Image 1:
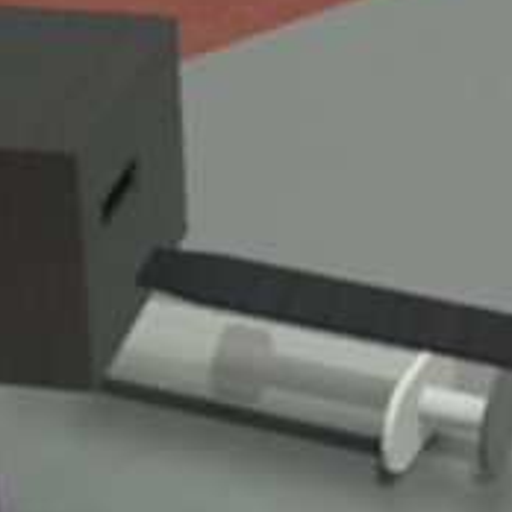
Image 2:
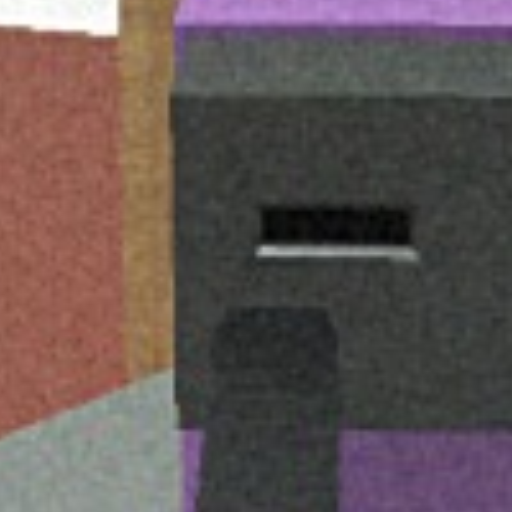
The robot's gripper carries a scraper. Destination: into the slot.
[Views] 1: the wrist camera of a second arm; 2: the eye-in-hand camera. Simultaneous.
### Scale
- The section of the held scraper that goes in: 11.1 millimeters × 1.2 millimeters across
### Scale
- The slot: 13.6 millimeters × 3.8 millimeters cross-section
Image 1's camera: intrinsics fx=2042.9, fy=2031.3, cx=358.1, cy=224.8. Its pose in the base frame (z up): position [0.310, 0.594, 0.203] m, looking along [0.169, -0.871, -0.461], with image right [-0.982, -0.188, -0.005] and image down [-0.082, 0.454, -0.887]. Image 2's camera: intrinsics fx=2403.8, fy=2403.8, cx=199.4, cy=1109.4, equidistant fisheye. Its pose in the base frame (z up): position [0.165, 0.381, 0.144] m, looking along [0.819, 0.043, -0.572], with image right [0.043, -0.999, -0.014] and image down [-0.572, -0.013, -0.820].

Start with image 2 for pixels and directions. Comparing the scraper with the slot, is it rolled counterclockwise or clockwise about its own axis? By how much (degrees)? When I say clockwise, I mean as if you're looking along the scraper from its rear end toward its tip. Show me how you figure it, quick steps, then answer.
Across its tip, its midline runs from (229, 308) to (324, 309)
Matched to the slot, that would run from (229, 308) to (324, 309)
So it's rolled about 0°
=> 0 degrees
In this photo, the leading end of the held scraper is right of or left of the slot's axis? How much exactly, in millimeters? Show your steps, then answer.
Tip at (277, 309), slot at (336, 229)
Gap along the axis ≈ 4.2 mm
Pushed straight in, it lands at (277, 297)
Its miss has a component of 57.9 px left
Scale that way ≈ 10.95 px/mm
Offset = 57.9 / 10.95 = 5.3 mm
=> 5.3 mm left
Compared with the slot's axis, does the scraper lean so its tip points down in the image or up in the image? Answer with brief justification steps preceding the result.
Tip at (277, 309)
30 mm back along its center line: (270, 456)
If it were straight, that would be at (272, 411)
The difference has a component of 46.0 px down in the image
At about 11.8 px/mm, that's 46.0 / 11.8 = 3.9 mm
Its rear end leans asin(3.9 / 30) = 7° that way, so its tip points up in the image
=> up
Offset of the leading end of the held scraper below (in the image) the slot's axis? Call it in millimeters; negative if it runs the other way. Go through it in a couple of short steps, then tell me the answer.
Tip at (277, 309), slot at (336, 229)
Gap along the axis ≈ 4.2 mm
Pushed straight in, it lands at (277, 297)
Its miss has a component of 68.7 px down in the image
Scale that way ≈ 10.38 px/mm
Offset = 68.7 / 10.38 = 6.6 mm
=> 6.6
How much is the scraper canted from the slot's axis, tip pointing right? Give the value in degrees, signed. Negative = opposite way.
0
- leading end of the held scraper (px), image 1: (144, 265)
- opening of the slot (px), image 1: (121, 195)
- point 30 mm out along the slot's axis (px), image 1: (360, 215)
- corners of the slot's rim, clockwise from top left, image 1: (135, 158), (137, 185), (105, 234), (103, 206)
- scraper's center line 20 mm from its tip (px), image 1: (303, 298)
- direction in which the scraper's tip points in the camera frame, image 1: [-0.97, -0.20, 0.11]
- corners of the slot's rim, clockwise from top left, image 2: (261, 209), (412, 210), (411, 250), (261, 248)
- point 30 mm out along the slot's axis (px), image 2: (340, 318)
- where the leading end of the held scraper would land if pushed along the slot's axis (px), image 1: (111, 262)
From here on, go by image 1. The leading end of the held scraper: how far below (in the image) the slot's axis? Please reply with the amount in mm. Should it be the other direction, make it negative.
8.3
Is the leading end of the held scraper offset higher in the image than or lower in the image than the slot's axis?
lower
